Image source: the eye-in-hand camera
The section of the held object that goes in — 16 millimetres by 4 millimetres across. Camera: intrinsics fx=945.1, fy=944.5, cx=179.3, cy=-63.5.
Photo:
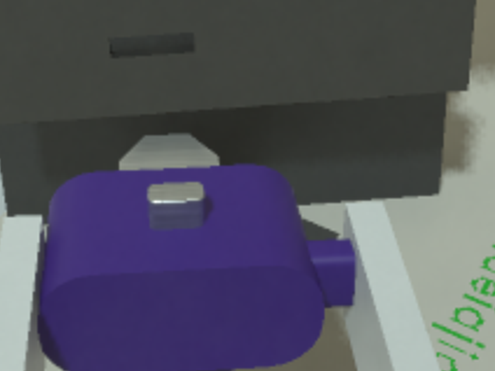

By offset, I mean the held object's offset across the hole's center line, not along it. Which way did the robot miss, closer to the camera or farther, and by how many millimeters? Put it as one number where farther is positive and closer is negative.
+4.1 mm

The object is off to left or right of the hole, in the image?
Right

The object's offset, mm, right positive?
1.5 mm

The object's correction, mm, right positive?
-1.5 mm

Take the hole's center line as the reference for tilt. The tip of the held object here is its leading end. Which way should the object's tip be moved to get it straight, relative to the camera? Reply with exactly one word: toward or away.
toward

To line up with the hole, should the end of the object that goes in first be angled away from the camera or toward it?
toward

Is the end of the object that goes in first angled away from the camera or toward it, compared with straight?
away
